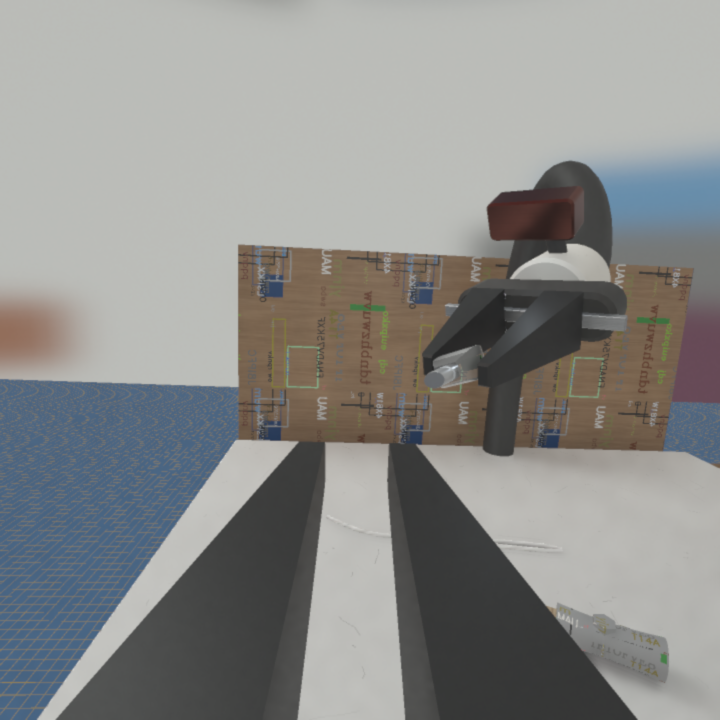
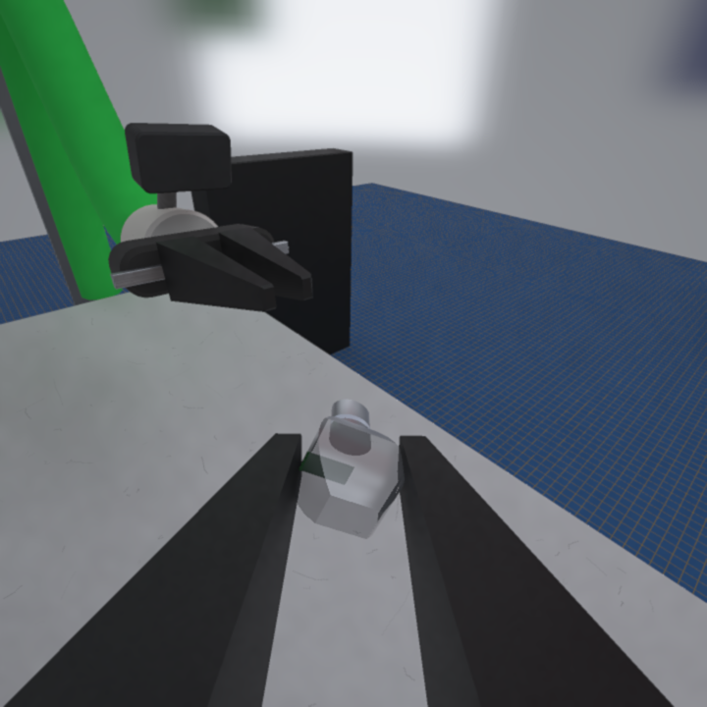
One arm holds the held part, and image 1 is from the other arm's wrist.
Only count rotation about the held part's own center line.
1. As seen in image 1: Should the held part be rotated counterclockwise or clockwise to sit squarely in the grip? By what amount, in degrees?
23° clockwise
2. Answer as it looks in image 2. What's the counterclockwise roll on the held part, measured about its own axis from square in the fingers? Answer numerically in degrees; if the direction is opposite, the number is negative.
-23
